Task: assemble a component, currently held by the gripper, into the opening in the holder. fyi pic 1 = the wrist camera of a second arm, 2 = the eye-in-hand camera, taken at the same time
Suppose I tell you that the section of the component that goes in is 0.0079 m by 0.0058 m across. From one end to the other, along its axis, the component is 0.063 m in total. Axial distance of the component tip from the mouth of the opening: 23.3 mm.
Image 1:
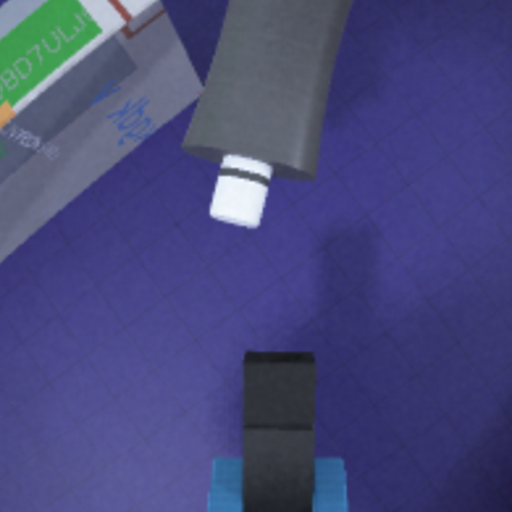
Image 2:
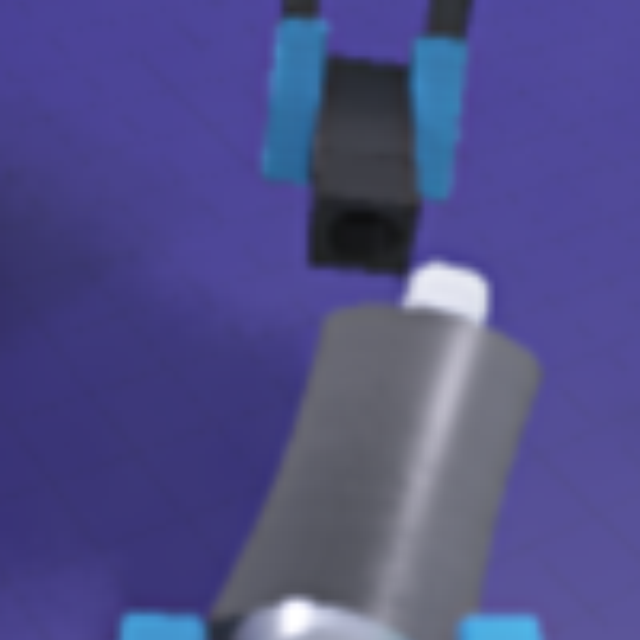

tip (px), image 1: [233, 220]
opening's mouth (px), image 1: [279, 357]
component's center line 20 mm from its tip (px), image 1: [263, 101]
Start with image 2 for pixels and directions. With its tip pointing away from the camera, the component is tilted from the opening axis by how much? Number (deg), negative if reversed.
-7.3
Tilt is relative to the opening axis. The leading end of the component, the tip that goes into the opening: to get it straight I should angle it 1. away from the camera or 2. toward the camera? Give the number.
1
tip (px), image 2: [450, 289]
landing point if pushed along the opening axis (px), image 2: [437, 178]
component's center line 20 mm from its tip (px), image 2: [408, 429]
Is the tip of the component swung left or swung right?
It's swung right.
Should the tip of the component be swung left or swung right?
It should be swung left.
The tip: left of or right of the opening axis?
right
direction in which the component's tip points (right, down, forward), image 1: [-0.23, 0.97, -0.12]
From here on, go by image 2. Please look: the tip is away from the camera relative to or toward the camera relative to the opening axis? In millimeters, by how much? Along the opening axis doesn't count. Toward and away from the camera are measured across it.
toward, 7.1 mm
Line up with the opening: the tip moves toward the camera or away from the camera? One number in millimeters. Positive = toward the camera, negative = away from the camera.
-7.1
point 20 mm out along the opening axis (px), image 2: [366, 334]
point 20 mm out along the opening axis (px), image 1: [280, 240]
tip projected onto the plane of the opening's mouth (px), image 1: [233, 369]
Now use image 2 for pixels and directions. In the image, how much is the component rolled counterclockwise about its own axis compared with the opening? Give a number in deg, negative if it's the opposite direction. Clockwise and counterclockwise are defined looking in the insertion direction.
1.3
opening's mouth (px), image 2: [363, 236]
